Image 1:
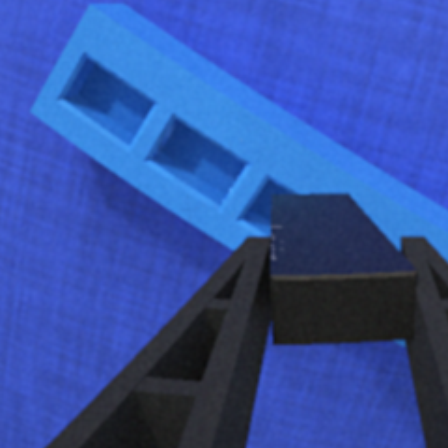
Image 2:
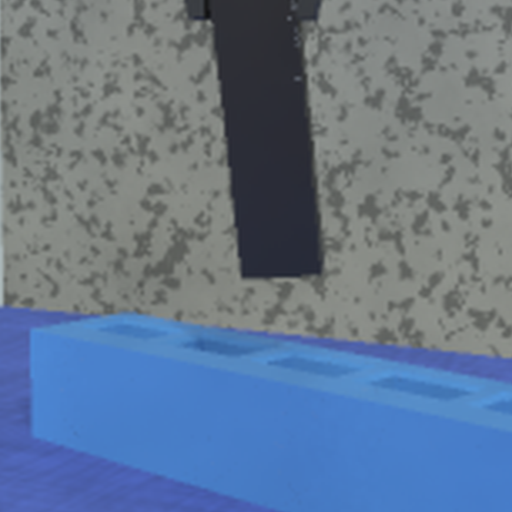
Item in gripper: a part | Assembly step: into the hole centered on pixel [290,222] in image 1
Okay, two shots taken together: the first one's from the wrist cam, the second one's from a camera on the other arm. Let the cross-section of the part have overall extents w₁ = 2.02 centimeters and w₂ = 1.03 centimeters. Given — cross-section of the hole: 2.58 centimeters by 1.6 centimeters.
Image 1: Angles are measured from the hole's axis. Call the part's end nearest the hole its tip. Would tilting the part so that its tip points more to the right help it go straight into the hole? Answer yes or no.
yes
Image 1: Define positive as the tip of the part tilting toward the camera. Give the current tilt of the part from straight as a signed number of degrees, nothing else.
-10
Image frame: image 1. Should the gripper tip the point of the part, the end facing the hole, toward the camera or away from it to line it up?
Toward the camera
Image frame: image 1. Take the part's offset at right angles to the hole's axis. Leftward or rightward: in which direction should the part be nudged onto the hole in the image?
Leftward
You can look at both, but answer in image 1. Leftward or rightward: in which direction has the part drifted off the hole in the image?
Rightward
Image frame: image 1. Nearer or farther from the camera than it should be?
nearer
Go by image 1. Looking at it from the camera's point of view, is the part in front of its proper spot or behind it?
front
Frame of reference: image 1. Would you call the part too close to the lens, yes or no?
Yes
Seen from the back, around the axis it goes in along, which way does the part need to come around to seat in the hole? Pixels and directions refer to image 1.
Clockwise
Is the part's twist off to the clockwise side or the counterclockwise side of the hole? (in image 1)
counterclockwise
